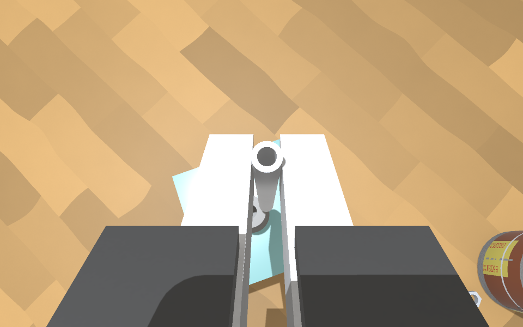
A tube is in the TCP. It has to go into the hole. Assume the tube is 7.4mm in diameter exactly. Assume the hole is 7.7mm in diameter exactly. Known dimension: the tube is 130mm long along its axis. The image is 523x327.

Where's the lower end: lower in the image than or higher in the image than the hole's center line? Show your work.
Lower end at [266, 204], hole at [249, 211]
Gap along the axis ≈ 7.1 mm
Pushed straight in, it lands at [266, 205]
Its miss has a component of 5.6 px toward the top of the picture
Scale that way ≈ 1.87 px/mm
Offset = 5.6 / 1.87 = 3.0 mm
Answer: higher
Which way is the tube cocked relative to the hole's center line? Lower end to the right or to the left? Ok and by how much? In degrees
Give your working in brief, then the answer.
Lower end at [266, 204]
50 mm back along its center line: [266, 194]
If it were straight, that would be at [266, 194]
The difference has a component of 0.3 px to the right
At about 2.45 px/mm, that's 0.3 / 2.45 = 0.1 mm
Its upper end leans asin(0.1 / 50) = 0° that way
Answer: 0°
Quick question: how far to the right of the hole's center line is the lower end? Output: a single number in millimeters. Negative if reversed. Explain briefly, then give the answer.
Lower end at [266, 204], hole at [249, 211]
Gap along the axis ≈ 7.1 mm
Pushed straight in, it lands at [266, 205]
Its miss has a component of 16.5 px to the right
Scale that way ≈ 1.87 px/mm
Offset = 16.5 / 1.87 = 8.8 mm
Answer: 8.8
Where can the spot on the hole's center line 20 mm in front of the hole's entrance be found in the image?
[248, 208]
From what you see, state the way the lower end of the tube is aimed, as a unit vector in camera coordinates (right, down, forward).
[0.01, 0.18, 0.98]
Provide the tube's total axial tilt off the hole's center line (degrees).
0
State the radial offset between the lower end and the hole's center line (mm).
9.3
